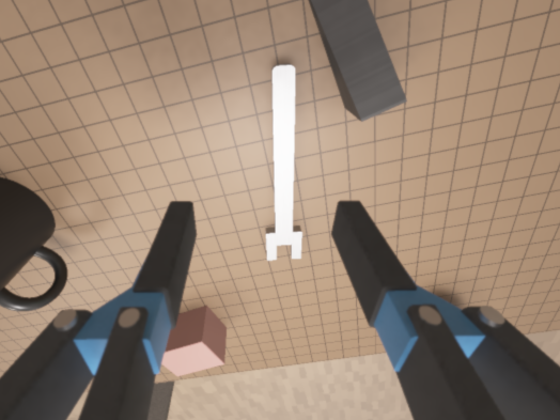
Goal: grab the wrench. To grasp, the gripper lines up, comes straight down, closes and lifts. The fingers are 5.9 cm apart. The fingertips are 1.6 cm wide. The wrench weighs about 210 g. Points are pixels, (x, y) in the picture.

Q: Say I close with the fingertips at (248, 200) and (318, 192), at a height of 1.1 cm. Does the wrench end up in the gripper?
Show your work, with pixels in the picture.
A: Way in: clear.
Between the pads: nothing. They close 0.2 cm short of it.
Answer: No.
